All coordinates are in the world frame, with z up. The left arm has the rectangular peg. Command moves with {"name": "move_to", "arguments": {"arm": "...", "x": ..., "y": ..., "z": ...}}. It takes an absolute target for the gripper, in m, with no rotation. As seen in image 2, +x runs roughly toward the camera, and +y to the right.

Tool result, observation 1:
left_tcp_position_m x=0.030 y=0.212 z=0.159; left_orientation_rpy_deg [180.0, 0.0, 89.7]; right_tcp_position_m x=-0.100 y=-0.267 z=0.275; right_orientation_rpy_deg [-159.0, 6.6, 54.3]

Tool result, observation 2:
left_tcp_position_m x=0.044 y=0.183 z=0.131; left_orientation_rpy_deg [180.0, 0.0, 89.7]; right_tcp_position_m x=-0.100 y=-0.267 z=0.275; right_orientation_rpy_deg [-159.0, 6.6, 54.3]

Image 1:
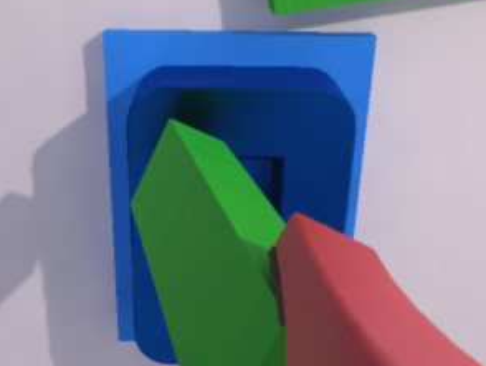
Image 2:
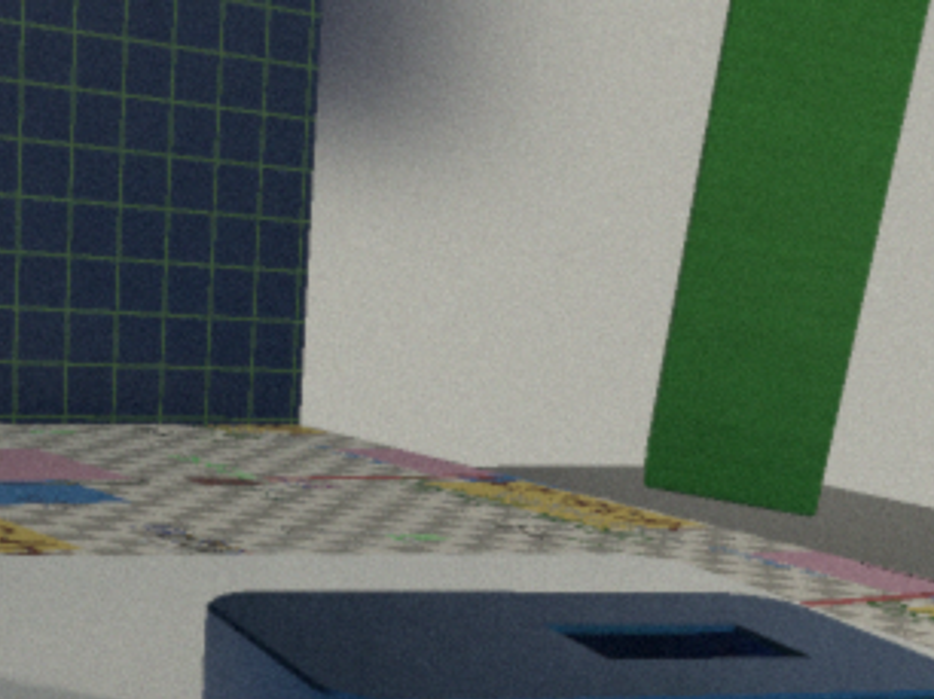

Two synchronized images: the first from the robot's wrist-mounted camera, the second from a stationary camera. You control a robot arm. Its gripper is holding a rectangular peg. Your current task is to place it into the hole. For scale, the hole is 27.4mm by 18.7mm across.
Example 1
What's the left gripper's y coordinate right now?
0.183 m

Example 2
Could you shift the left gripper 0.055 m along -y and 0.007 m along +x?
{"name": "move_to", "arguments": {"arm": "left", "x": 0.051, "y": 0.128, "z": 0.131}}
